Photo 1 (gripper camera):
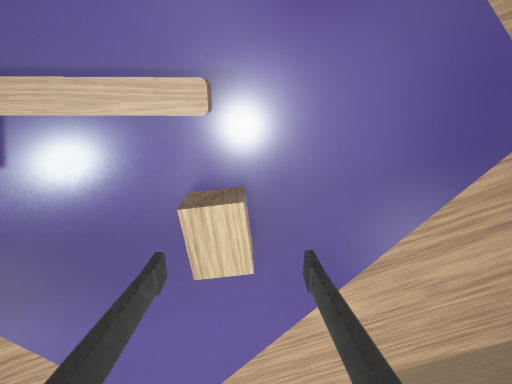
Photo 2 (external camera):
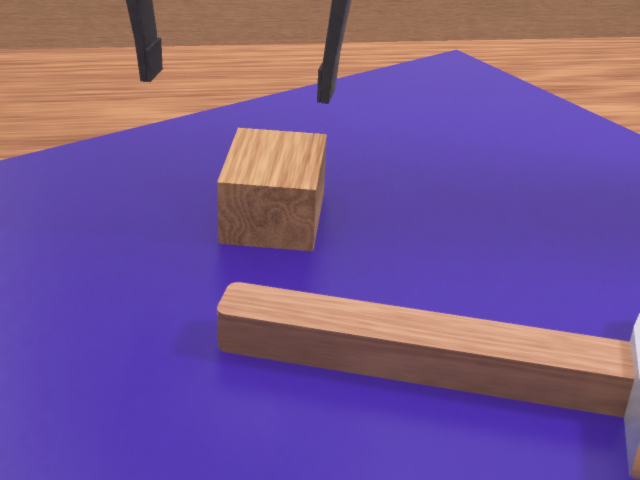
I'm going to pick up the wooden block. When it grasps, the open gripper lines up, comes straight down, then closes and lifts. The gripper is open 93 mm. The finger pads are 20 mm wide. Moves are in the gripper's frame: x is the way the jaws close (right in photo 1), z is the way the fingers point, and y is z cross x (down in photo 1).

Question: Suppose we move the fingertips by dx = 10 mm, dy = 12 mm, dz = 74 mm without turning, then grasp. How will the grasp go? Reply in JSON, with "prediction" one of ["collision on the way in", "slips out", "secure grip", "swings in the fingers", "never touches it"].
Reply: {"prediction": "collision on the way in"}
